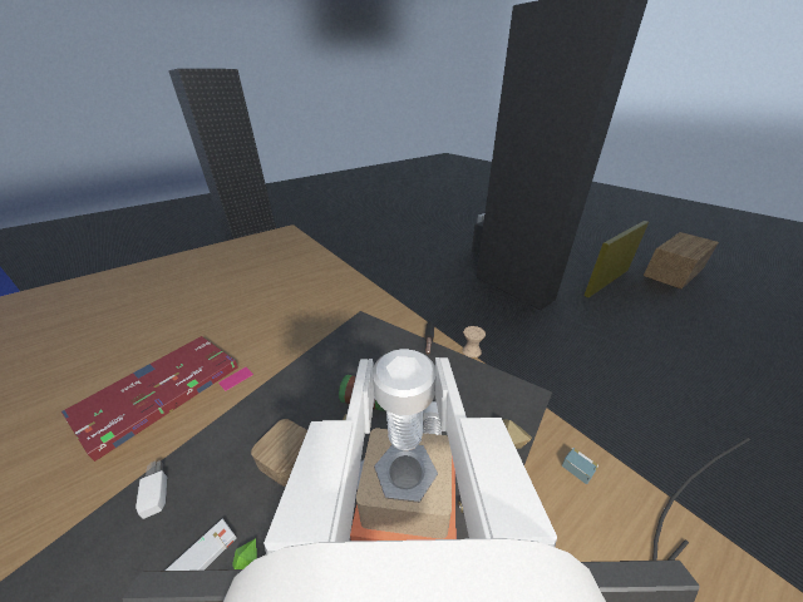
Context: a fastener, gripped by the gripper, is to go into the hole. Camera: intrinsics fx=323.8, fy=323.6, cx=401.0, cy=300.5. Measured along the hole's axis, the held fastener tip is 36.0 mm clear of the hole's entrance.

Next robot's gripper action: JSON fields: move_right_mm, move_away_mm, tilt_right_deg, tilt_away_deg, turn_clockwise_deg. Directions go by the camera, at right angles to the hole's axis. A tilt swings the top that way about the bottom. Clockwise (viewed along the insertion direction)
{"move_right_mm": 0.0, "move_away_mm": -0.2, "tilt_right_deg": 0, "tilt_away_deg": 0, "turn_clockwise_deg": 0}
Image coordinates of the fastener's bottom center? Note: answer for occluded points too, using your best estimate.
[405, 435]
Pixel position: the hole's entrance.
[405, 469]
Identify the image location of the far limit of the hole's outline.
[405, 453]
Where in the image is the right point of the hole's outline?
[422, 469]
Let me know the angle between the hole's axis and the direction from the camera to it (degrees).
28.3 degrees
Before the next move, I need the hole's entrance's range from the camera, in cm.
23.4 cm
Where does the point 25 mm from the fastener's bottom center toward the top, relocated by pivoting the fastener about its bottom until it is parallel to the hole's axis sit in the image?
[405, 408]
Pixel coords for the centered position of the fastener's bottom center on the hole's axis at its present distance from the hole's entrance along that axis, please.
[405, 436]
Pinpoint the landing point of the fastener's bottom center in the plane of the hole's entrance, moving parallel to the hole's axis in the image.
[405, 468]
